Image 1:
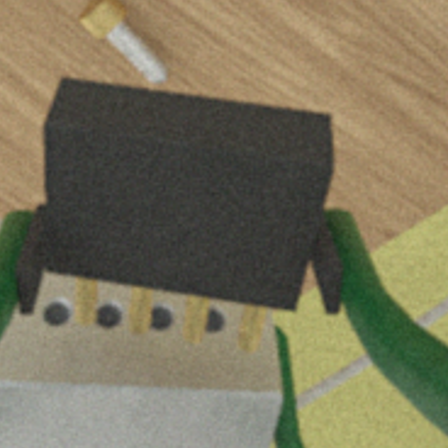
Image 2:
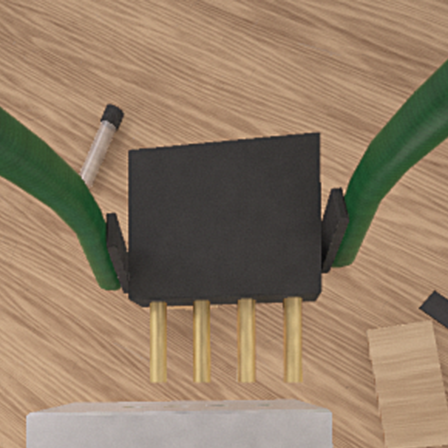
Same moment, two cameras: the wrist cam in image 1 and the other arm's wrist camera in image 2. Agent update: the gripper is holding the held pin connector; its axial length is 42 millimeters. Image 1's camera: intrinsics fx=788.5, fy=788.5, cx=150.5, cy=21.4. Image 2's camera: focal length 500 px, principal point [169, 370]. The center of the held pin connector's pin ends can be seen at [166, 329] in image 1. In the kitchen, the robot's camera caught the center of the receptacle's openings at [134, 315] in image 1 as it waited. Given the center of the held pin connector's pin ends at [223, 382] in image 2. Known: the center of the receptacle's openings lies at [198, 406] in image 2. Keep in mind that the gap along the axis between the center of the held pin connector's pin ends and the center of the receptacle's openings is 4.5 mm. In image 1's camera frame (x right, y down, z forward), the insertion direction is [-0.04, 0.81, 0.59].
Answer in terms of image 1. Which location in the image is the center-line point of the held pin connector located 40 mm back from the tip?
[189, 127]
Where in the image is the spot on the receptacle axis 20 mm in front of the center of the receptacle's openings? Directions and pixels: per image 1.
[138, 231]
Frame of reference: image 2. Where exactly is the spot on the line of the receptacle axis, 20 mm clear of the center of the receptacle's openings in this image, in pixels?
[196, 300]
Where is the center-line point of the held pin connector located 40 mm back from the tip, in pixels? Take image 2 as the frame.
[223, 160]
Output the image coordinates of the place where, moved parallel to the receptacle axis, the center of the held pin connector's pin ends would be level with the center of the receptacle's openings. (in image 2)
[224, 407]
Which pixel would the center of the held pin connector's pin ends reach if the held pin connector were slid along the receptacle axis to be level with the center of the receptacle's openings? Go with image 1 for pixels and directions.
[164, 347]
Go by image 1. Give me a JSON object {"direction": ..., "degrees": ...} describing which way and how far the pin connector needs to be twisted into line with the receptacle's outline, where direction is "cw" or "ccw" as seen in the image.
{"direction": "ccw", "degrees": 7}
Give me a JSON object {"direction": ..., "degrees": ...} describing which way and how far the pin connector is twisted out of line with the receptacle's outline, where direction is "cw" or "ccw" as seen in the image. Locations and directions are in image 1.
{"direction": "cw", "degrees": 7}
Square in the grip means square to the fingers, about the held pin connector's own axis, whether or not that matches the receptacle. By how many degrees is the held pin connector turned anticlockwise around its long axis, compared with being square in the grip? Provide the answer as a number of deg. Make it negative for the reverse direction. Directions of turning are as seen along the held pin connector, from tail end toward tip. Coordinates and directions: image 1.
-7
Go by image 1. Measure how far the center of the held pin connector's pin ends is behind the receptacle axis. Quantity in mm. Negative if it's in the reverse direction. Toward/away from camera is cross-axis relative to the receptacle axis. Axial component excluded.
-4.9
